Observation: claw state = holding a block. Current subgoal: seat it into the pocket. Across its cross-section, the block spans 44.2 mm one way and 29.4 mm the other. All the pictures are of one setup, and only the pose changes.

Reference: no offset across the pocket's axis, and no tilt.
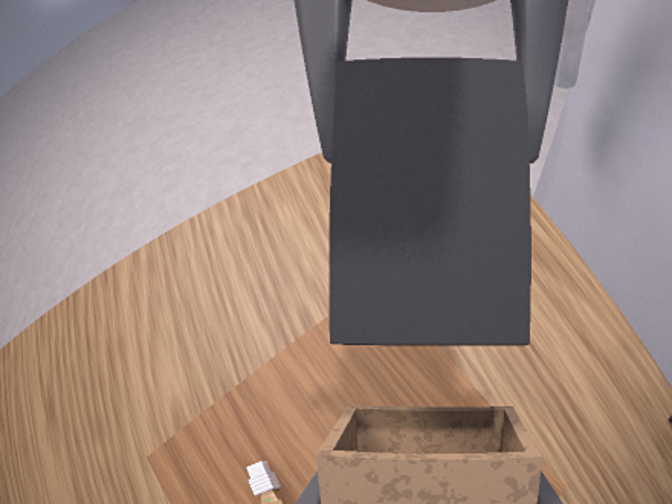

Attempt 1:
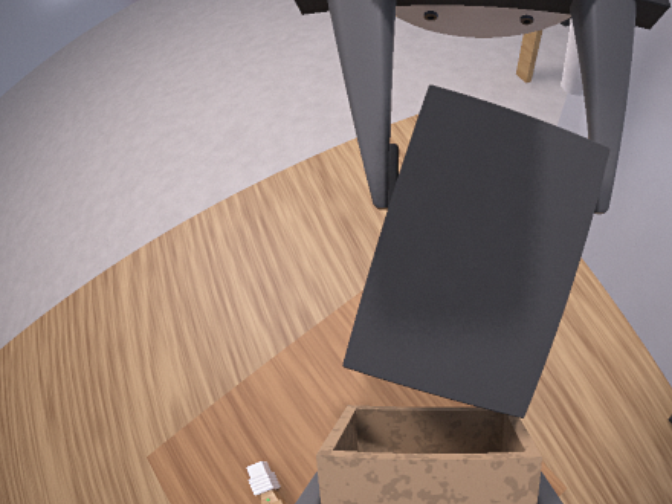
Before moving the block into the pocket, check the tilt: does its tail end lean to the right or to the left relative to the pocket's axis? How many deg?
17° right
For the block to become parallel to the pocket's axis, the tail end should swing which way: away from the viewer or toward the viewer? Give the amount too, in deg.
3° away
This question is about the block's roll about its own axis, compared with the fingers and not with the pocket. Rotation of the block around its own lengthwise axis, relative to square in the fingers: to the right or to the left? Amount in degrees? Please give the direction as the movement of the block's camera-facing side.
1° right
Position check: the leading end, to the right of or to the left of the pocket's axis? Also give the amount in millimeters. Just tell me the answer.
1.1 mm right
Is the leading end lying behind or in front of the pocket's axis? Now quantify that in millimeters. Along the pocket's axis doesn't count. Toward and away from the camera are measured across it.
2.3 mm behind
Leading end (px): (434, 375)
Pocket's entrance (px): (429, 429)
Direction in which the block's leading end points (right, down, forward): [-0.30, 0.95, 0.10]

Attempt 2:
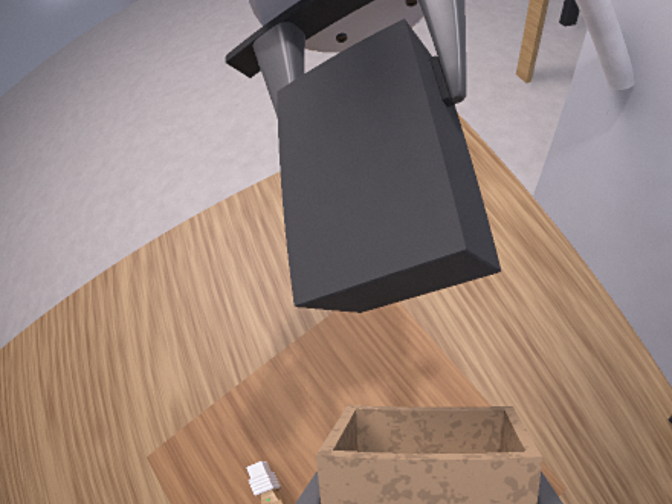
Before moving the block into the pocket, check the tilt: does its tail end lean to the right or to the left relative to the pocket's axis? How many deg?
12° left
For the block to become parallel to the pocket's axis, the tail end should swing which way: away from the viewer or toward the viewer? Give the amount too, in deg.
14° toward
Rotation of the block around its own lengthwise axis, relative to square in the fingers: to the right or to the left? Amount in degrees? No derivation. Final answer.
0°
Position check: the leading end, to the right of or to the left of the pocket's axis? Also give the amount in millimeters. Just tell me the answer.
7.0 mm left
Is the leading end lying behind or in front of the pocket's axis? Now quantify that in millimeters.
2.5 mm in front
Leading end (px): (401, 289)
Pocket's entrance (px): (429, 429)
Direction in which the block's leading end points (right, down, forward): [0.21, 0.96, -0.19]

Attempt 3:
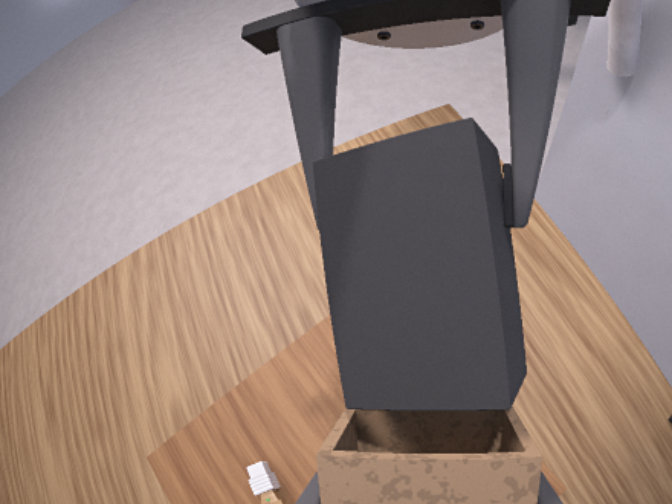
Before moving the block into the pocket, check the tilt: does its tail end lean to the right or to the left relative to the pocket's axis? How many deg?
8° left
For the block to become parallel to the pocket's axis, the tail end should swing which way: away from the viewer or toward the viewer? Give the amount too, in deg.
0°
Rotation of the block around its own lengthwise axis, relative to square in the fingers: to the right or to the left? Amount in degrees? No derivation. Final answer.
9° left
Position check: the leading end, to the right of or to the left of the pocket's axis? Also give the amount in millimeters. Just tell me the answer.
3.1 mm right
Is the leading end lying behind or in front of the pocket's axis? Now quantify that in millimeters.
7.1 mm behind
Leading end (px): (441, 392)
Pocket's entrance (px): (429, 429)
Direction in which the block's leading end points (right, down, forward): [0.13, 0.99, 0.04]

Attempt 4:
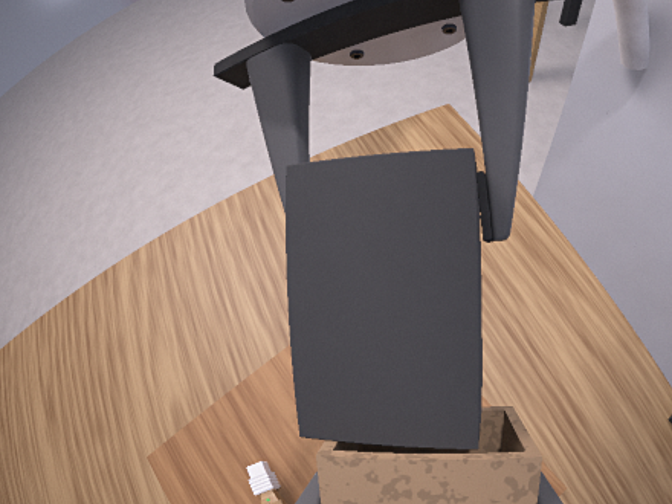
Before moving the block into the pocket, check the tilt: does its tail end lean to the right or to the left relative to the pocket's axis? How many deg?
2° left
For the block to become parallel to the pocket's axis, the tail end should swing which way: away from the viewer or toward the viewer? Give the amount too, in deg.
1° away
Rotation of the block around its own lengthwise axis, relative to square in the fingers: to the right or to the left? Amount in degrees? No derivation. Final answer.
9° right
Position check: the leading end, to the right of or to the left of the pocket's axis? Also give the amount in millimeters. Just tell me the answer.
8.5 mm left
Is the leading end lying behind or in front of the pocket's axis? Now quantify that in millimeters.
2.0 mm behind
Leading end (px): (397, 423)
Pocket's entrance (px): (429, 429)
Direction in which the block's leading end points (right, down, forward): [0.02, 1.00, 0.06]

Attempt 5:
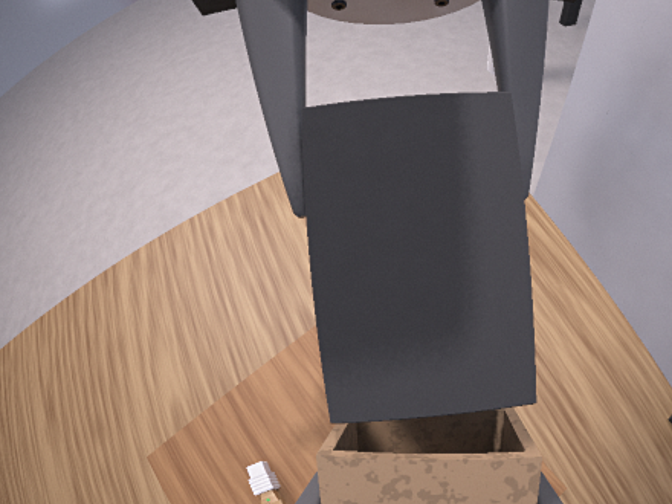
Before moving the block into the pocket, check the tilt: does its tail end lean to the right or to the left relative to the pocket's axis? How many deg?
5° left
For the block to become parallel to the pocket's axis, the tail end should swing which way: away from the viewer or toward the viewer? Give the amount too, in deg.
2° away
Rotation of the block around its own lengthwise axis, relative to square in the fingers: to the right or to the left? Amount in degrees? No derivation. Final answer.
5° left
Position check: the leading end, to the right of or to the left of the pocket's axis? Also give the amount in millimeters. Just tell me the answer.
0.3 mm right
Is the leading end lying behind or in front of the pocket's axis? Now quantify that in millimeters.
6.1 mm in front
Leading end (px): (430, 394)
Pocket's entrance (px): (429, 429)
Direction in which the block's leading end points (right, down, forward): [0.09, 0.99, 0.08]

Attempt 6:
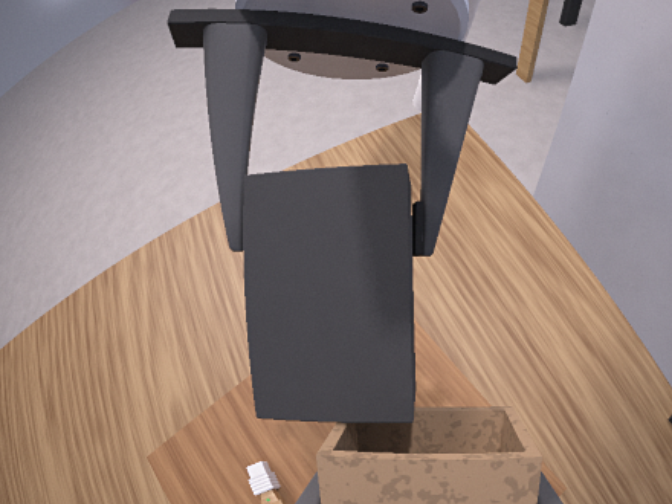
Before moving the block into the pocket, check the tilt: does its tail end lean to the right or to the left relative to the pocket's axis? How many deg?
1° left
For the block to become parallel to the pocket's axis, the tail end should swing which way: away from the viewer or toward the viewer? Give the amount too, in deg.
1° away
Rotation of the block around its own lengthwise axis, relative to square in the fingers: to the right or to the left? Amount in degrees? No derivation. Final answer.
21° left
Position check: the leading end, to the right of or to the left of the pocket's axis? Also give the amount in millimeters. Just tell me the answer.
24.6 mm left
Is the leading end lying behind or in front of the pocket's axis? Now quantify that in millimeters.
17.2 mm behind
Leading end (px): (342, 404)
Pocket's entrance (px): (429, 429)
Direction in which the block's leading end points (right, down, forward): [0.02, 1.00, 0.07]
